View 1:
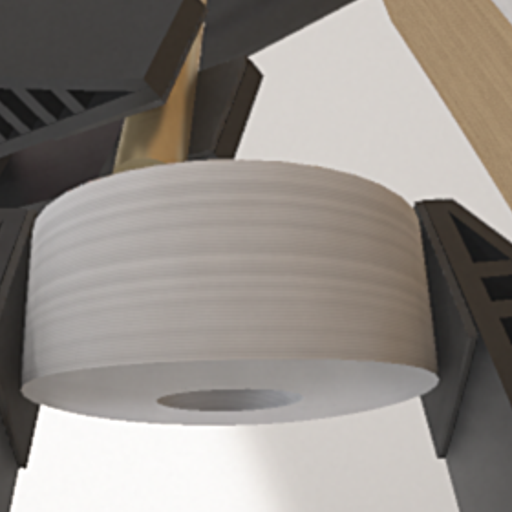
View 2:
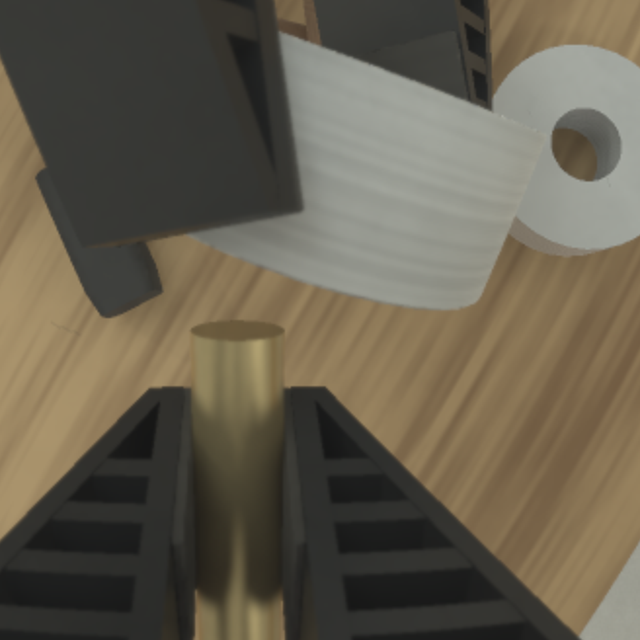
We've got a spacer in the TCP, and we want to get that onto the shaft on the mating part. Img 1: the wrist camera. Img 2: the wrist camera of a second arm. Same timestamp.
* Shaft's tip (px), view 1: (147, 184)
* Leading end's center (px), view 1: (226, 245)
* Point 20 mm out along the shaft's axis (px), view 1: (125, 321)
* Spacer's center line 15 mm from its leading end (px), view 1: (229, 381)
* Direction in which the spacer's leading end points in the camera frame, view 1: [-0.03, -0.83, 0.56]
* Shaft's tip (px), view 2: (237, 330)
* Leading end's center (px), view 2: (288, 217)
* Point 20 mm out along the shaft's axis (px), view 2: (238, 109)
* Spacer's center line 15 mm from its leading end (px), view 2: (340, 76)
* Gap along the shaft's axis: 9.7 mm
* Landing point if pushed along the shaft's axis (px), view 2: (287, 312)
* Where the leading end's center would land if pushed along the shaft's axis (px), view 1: (229, 183)

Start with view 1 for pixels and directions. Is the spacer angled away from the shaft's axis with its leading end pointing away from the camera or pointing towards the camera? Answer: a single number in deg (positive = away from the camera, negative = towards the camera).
-20.2

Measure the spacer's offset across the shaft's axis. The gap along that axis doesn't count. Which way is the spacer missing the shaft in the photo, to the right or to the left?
It's missing it to the right.

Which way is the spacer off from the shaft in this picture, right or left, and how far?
Right, 9.6 mm

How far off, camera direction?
1.8 mm too close to the camera.

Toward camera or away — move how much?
1.8 mm away from the camera.
